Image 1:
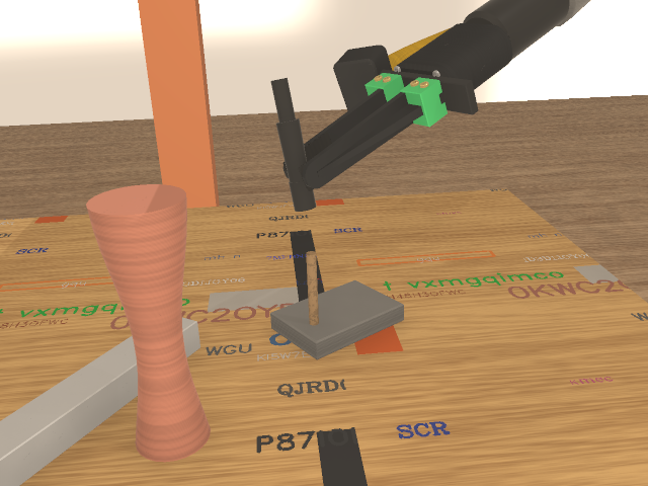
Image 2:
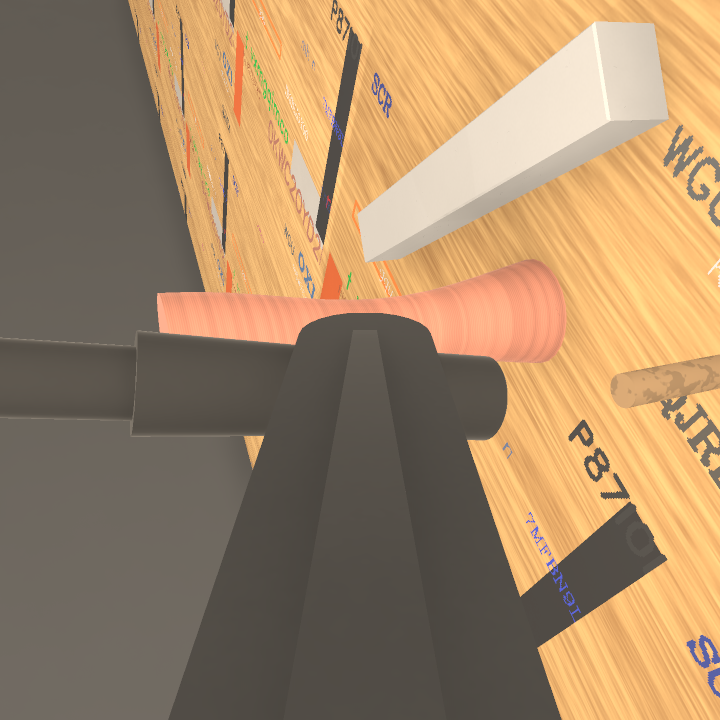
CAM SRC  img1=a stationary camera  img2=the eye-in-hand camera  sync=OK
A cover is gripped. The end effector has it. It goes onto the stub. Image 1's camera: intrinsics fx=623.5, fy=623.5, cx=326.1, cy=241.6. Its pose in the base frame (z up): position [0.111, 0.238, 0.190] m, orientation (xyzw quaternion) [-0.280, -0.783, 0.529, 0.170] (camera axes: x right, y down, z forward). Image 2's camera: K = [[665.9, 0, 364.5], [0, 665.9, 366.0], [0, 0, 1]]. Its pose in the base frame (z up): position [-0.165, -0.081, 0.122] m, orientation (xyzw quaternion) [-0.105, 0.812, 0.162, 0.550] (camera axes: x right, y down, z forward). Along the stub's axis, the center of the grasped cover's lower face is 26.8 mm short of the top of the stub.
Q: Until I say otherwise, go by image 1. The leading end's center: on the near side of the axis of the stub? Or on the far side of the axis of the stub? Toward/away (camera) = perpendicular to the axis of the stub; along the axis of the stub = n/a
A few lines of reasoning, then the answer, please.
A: Image 1: leading end at (305, 208), stub at (311, 253)
Image 2: leading end at (485, 398), stub at (622, 390)
Let g be the gap along the axis, d the offset away from image 1's camera, and s the offset to the right in image 1
s ≈ -2.1 mm
In image 1 it looks 25.7 mm out along the axis: 0.92 g + 0.4 d = 25.7
In image 2 it looks 19.3 mm out along the axis: 0.76 g - 0.59 d - 0.26 s = 19.3
Solving: g = 26.8 mm, d = 2.7 mm
=> Far side
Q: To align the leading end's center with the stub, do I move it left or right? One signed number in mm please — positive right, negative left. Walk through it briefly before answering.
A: Leading end at (305, 208), stub at (311, 253)
Gap along the axis ≈ 26.8 mm
Pushed straight on, it lands at (307, 251)
Its miss has a component of 3.6 px left
Scale that way ≈ 1.7 px/mm
Offset = 3.6 / 1.7 = 2.1 mm
=> 2.1
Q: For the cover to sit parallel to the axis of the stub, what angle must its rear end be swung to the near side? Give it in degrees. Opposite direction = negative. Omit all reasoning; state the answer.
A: 8
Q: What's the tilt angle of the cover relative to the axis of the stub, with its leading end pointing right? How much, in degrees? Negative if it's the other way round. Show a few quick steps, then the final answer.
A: Leading end at (305, 208)
50 mm back along its center line: (287, 122)
If it were straight, that would be at (301, 122)
The difference has a component of 14.1 px left
At about 1.82 px/mm, that's 14.1 / 1.82 = 7.7 mm
Its rear end leans asin(7.7 / 50) = 9° that way, so its leading end points right
=> 9
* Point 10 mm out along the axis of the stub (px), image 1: (310, 237)
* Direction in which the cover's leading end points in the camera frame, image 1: [0.19, 0.95, 0.26]
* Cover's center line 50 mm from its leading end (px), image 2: (138, 383)
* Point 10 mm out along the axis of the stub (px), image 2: (573, 400)
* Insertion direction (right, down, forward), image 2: [0.93, -0.15, 0.34]
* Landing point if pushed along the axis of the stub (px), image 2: (625, 371)
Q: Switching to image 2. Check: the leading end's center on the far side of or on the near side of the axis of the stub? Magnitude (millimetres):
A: Near side, 1.6 mm
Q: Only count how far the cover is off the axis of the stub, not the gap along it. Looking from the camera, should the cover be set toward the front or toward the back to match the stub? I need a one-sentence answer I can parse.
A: It should be set toward the back.
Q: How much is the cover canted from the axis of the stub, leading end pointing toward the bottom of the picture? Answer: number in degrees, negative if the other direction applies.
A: 11
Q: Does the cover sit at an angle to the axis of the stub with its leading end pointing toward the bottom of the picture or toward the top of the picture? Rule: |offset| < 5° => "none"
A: Down
